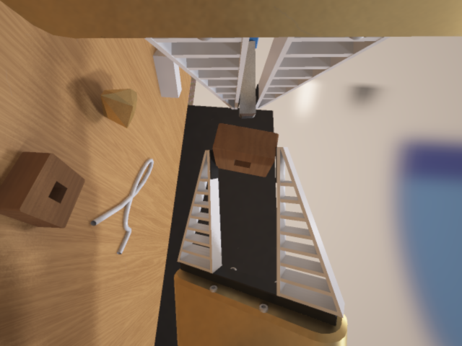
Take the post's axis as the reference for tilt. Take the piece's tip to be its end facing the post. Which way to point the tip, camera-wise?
Toward the camera.

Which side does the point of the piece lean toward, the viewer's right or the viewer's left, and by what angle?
The viewer's right, 11°

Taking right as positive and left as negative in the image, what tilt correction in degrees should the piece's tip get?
-11°

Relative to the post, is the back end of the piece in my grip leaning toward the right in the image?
No

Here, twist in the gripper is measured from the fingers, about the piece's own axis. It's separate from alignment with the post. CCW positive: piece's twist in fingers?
-29°

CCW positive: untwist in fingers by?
+29°

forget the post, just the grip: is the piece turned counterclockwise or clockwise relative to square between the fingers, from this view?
clockwise
